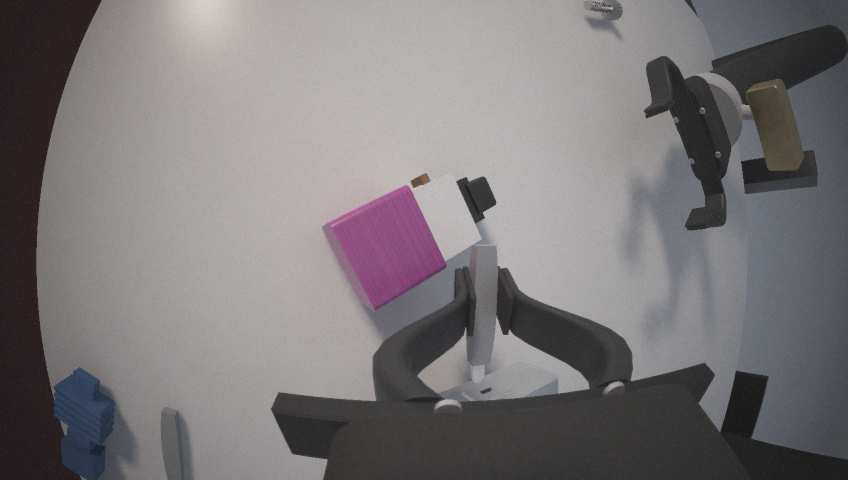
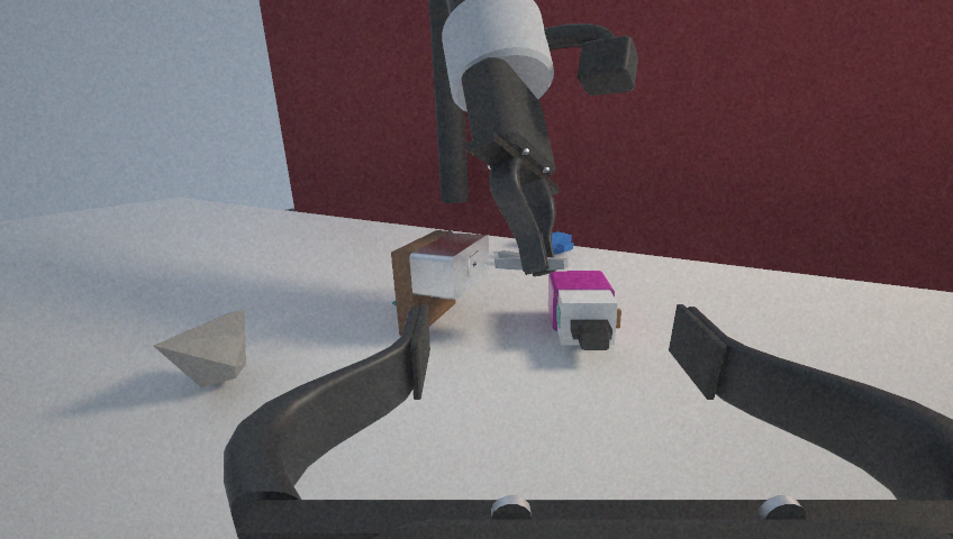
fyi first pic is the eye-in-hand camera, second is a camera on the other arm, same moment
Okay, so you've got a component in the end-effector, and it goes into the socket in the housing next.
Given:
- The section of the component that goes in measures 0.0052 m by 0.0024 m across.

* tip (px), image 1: (476, 382)
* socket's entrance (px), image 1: (486, 390)
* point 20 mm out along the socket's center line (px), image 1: (481, 346)
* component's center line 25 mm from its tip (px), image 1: (480, 324)
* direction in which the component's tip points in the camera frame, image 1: [-0.01, 1.00, 0.09]
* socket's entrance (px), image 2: (474, 264)
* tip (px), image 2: (484, 263)
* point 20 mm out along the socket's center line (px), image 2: (503, 266)
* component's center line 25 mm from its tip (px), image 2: (519, 263)
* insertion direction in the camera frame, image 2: [-0.92, -0.09, 0.37]
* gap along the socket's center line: 5.6 mm
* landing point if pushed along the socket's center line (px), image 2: (476, 262)
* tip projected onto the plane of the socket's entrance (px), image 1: (478, 394)
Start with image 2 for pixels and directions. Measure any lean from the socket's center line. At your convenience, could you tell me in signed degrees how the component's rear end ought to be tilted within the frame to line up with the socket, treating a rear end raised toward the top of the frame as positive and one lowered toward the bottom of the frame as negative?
-4°
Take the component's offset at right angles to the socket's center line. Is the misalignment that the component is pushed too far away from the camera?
Yes
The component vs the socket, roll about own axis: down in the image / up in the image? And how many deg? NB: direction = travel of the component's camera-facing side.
Hard to tell from this view: somewhere between 33° up and 0°. I'd look again from closer, or from another side.
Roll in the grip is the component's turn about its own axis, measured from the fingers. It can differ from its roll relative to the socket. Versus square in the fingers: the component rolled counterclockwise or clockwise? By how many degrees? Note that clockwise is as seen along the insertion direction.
Hard to tell from this view: somewhere between 5° counterclockwise and 38° counterclockwise. A closer look or another angle would help.
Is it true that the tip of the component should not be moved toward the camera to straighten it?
No
